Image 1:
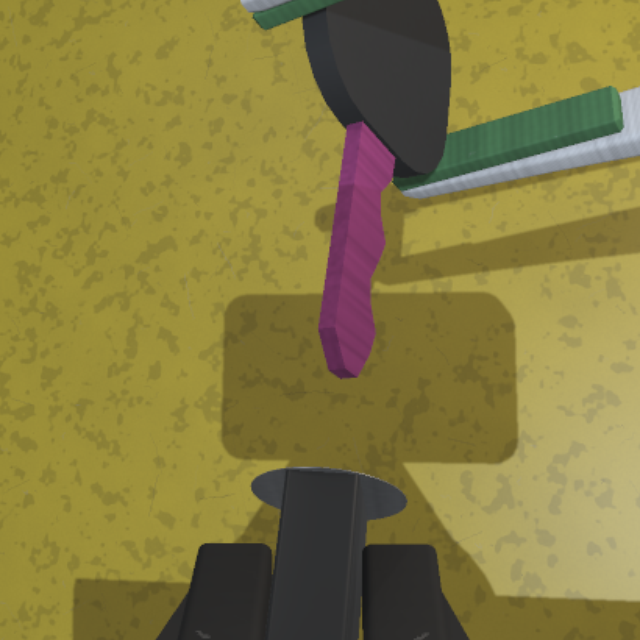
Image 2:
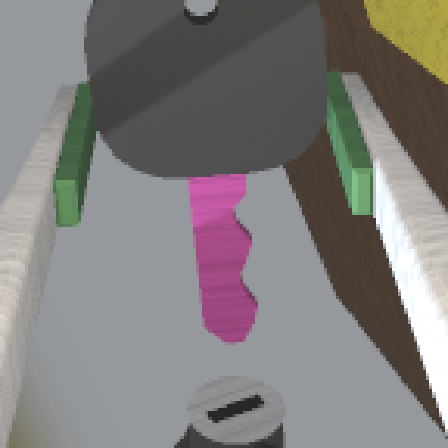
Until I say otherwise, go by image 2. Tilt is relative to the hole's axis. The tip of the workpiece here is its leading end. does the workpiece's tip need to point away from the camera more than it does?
no

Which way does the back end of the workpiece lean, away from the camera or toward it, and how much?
Toward the camera, 4 degrees.

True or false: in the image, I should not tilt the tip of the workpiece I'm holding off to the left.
False

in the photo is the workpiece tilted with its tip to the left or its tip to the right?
right

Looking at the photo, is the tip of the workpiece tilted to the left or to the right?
To the right.

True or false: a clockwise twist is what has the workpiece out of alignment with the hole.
True

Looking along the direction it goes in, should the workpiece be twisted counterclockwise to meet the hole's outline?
Yes.
